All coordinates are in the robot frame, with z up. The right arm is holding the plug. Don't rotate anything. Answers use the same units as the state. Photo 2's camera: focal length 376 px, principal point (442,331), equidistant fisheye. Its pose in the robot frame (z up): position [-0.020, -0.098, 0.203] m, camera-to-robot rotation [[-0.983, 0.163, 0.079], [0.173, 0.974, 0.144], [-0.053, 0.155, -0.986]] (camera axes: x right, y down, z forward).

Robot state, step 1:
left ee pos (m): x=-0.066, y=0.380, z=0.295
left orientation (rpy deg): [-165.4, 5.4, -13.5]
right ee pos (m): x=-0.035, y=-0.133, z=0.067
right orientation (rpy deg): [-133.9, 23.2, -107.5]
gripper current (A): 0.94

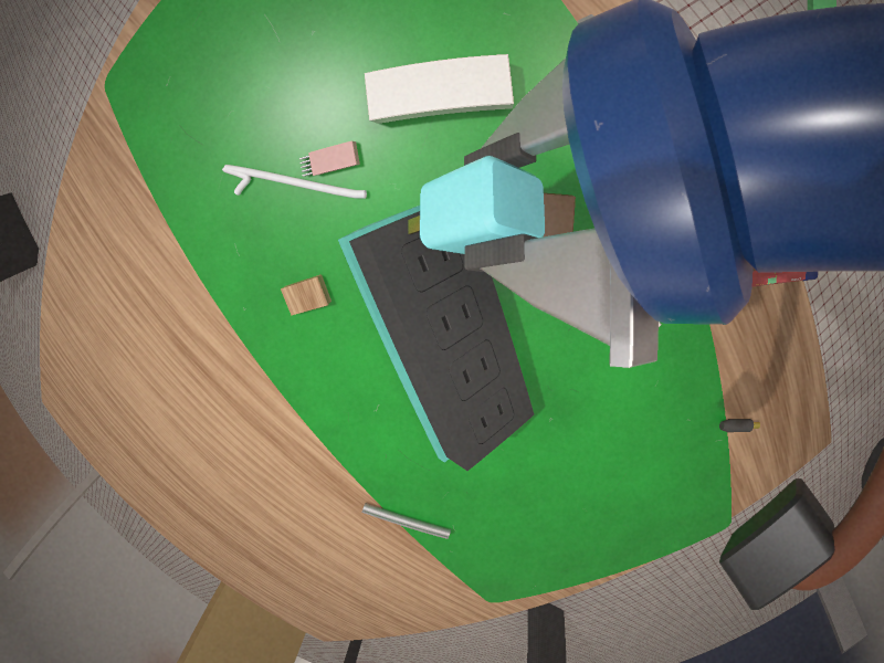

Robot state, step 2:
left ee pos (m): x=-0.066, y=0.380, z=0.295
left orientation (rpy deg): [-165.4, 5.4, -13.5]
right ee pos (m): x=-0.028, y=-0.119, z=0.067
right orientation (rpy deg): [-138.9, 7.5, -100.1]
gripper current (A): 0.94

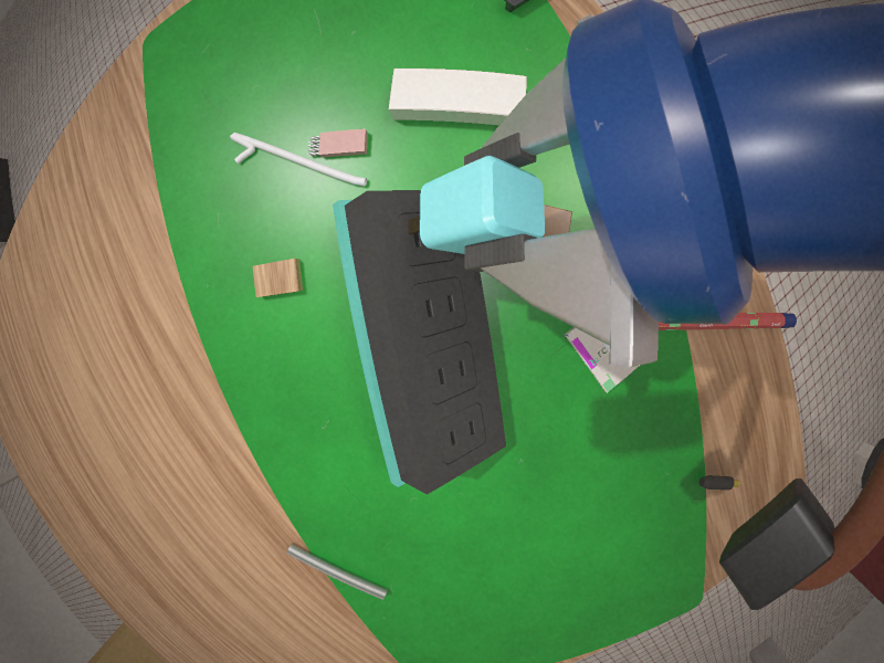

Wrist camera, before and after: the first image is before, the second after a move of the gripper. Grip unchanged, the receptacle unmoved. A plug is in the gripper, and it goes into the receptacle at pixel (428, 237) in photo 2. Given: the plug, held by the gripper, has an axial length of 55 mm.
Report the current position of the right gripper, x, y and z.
x=-0.028, y=-0.119, z=0.067
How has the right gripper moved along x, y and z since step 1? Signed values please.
x=0.007, y=0.014, z=0.000
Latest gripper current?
0.94 A
